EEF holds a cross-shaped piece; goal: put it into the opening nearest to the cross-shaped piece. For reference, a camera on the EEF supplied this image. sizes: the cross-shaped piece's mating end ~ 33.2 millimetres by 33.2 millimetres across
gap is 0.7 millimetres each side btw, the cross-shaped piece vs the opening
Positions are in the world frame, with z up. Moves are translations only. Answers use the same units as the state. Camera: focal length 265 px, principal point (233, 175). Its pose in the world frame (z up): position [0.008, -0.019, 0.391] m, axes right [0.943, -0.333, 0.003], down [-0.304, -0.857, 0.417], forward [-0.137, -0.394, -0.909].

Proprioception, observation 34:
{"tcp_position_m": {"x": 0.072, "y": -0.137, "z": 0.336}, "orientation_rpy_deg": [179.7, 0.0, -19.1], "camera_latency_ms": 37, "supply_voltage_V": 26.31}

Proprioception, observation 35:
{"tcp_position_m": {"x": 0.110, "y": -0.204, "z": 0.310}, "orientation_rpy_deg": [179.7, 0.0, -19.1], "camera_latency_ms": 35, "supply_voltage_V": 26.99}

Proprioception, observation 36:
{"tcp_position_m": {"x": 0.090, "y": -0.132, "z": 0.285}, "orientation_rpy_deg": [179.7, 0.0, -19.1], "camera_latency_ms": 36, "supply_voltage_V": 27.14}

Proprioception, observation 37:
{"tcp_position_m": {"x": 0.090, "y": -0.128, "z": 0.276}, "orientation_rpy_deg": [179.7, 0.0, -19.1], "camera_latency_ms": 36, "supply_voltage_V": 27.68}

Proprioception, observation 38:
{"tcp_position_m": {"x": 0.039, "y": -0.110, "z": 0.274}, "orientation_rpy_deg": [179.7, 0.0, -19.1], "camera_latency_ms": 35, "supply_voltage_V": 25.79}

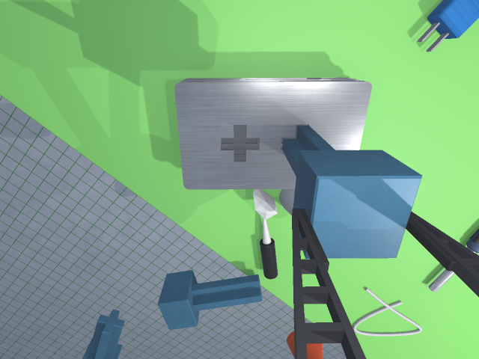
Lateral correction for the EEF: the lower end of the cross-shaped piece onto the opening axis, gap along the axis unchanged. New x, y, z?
{"x": 0.039, "y": -0.111, "z": 0.274}

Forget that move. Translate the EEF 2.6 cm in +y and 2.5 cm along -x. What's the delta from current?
{"x": -0.025, "y": 0.026, "z": 0.000}
